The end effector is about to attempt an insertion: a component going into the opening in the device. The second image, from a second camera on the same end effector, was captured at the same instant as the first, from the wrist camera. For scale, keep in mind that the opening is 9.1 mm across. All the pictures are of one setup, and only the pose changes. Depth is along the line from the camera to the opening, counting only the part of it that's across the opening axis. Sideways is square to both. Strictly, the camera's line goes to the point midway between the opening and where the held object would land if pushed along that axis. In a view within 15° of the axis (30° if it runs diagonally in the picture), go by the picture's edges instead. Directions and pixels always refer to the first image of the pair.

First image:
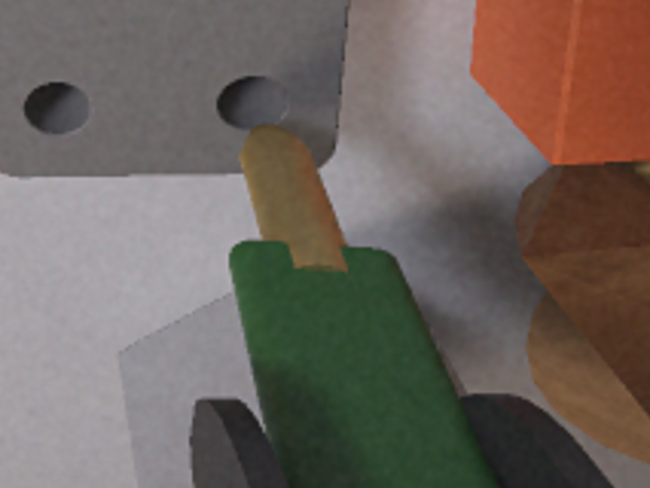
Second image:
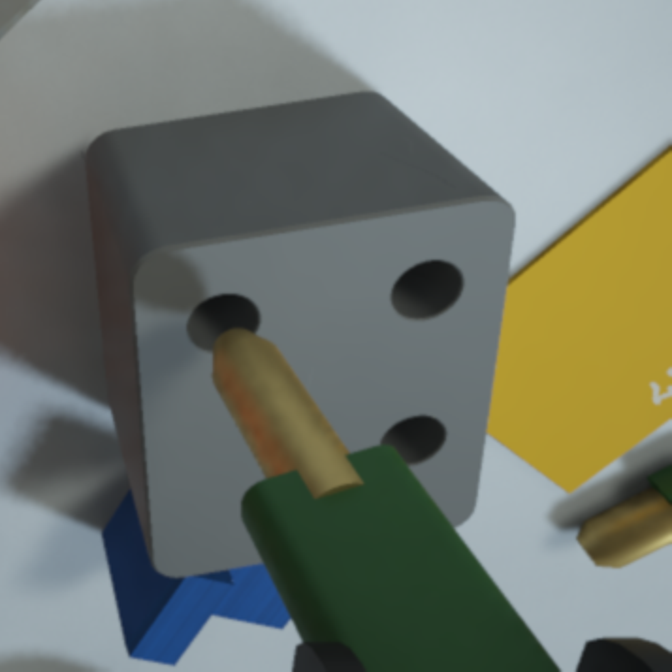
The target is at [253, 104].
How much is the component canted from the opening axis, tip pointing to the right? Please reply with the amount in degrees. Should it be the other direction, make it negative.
5
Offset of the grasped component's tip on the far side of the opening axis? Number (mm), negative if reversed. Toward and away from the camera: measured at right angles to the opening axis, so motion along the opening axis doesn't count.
1.4
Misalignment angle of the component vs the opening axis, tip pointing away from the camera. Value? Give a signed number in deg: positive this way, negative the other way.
3

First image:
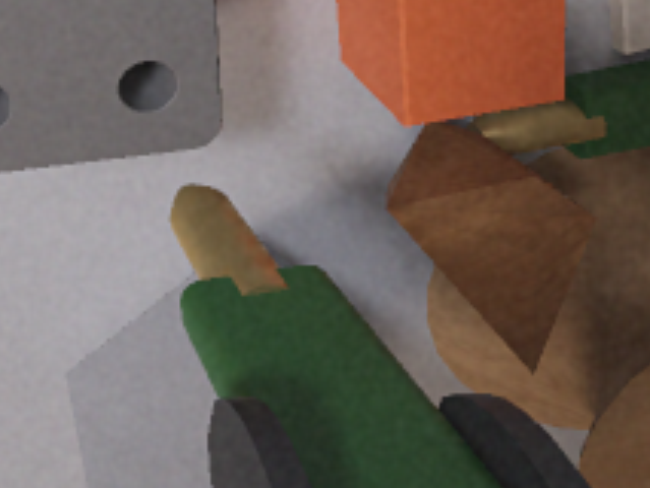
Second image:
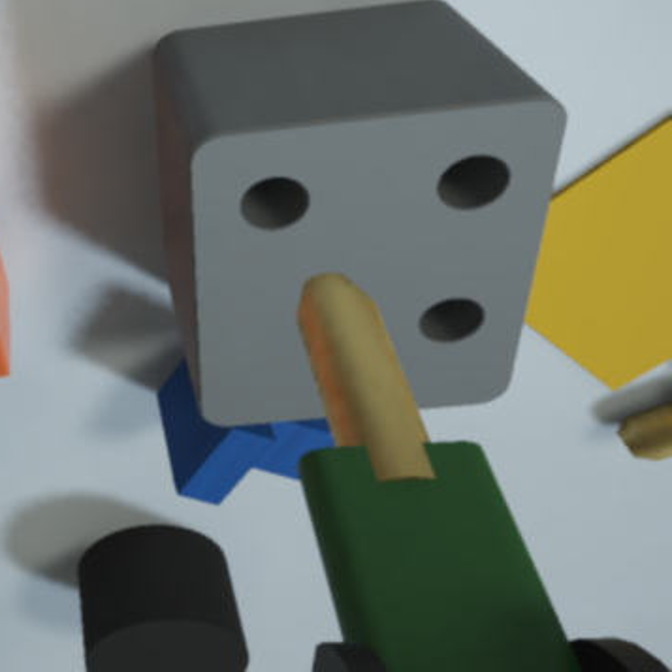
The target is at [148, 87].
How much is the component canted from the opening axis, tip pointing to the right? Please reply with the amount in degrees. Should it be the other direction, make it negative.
-5
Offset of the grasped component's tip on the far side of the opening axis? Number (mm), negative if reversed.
4.2
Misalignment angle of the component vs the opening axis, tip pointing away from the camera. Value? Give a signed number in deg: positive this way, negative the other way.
10

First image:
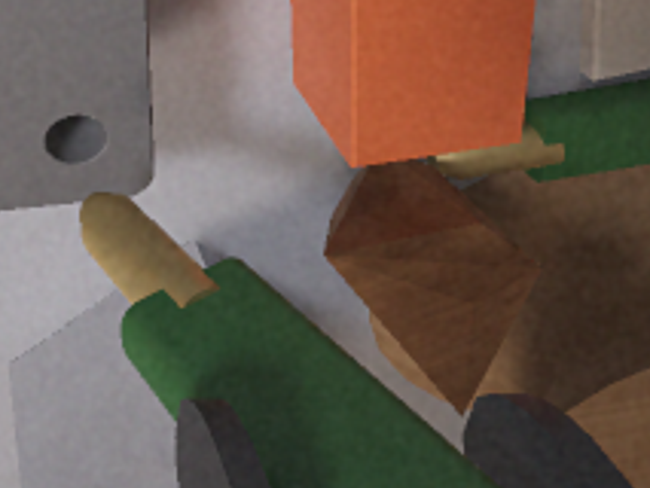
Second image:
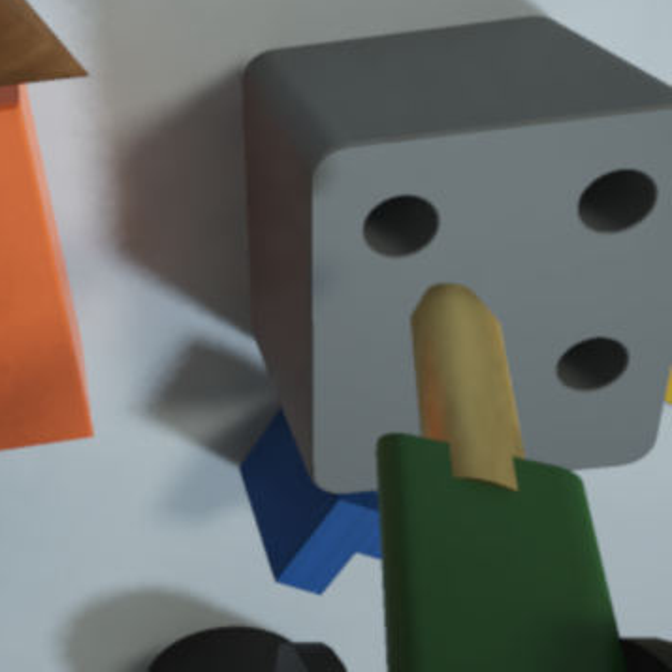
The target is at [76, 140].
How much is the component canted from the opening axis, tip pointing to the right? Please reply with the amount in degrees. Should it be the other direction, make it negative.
-22
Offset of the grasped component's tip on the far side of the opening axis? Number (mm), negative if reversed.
-0.2
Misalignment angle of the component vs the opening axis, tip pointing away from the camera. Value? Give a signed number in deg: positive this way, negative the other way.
13

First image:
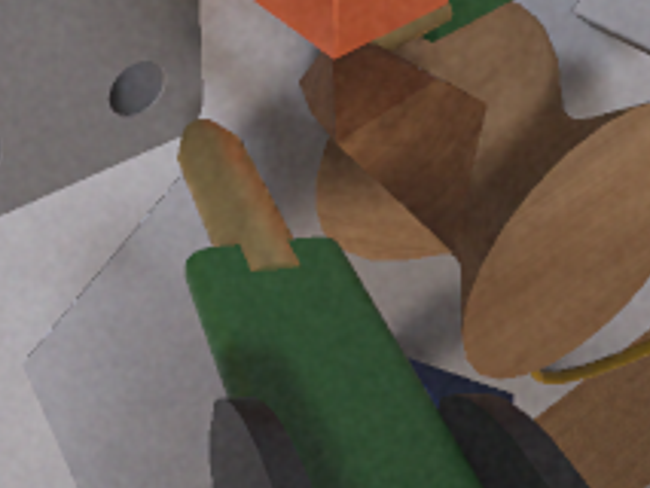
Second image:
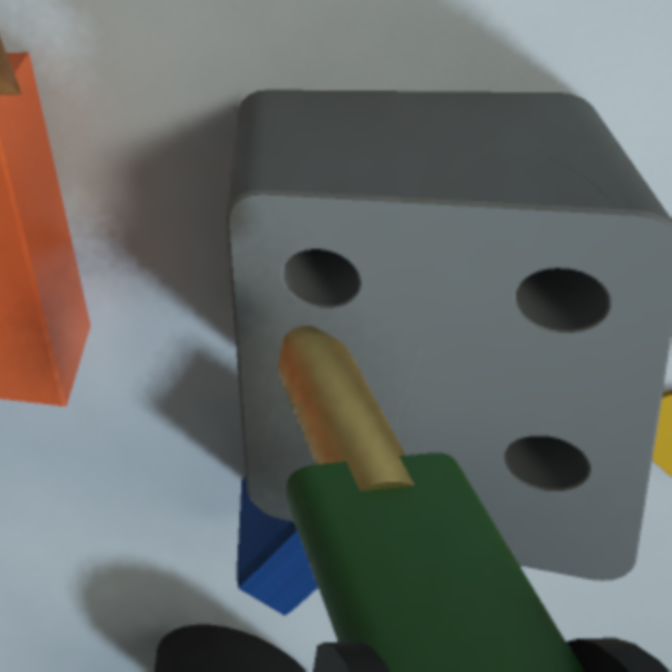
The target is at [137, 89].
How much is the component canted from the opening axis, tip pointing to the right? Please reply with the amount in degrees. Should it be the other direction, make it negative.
16

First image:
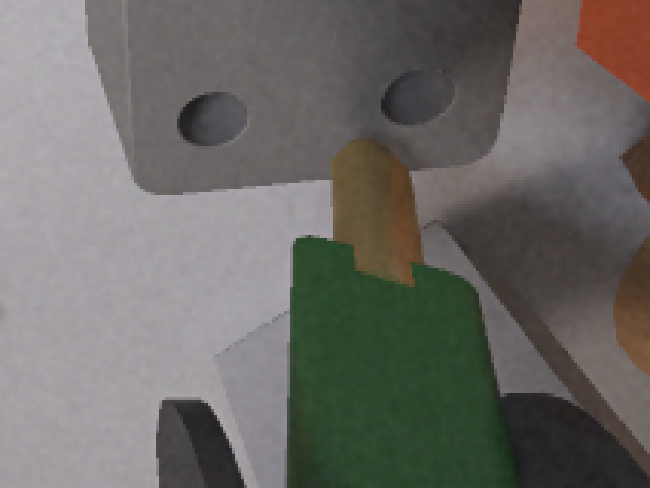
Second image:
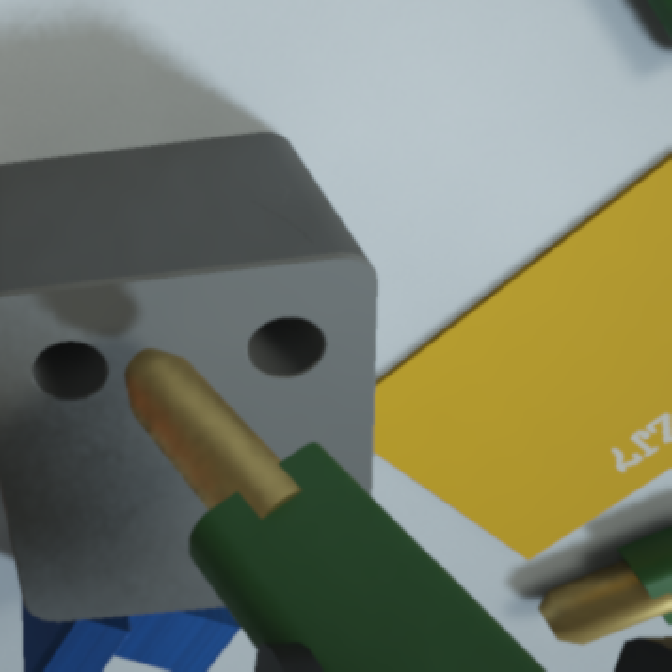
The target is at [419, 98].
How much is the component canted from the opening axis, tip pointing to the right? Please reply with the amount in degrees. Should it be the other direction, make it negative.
20
